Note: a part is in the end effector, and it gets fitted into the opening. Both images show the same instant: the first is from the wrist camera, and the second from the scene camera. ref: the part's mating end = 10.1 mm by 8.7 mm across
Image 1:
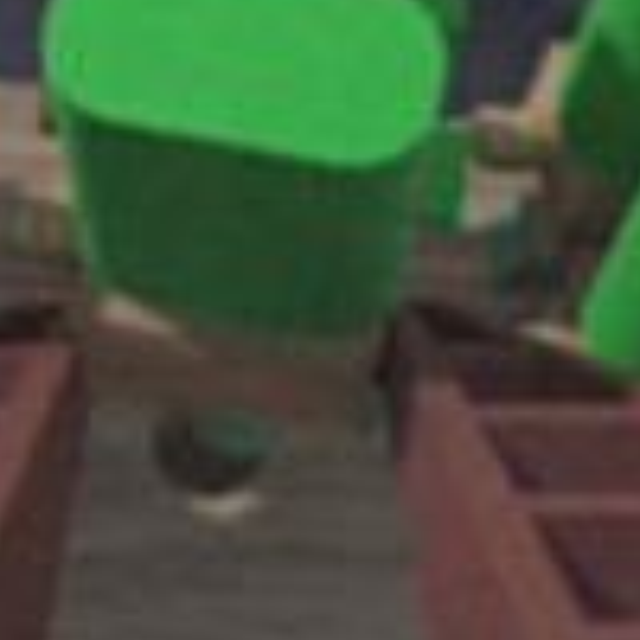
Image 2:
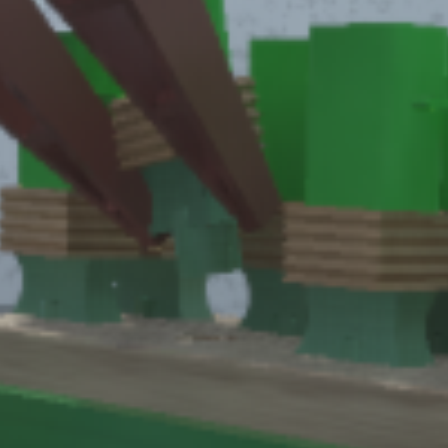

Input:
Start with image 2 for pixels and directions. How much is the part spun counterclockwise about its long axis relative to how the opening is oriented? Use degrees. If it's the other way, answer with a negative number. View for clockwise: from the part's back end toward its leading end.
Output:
-12

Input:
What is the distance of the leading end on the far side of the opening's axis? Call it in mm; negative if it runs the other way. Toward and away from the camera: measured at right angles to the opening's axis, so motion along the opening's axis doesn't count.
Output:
-1.5

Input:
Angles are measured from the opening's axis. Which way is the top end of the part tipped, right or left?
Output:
It's tipped left.

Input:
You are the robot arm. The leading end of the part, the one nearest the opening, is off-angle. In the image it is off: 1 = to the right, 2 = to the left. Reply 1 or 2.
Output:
1
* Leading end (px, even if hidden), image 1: [241, 400]
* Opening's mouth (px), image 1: [207, 444]
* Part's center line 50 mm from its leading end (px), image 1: [243, 89]
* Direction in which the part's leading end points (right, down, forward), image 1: [0.00, 0.59, 0.81]
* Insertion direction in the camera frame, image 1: [-0.16, 0.66, 0.73]
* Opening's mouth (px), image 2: [204, 337]
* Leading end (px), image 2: [207, 275]
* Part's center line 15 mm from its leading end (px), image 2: [193, 179]
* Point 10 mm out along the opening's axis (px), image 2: [206, 273]
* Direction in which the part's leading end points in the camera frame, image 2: [0.14, 0.99, 0.04]
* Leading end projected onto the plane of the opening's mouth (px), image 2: [205, 338]
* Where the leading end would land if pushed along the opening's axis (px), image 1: [222, 455]
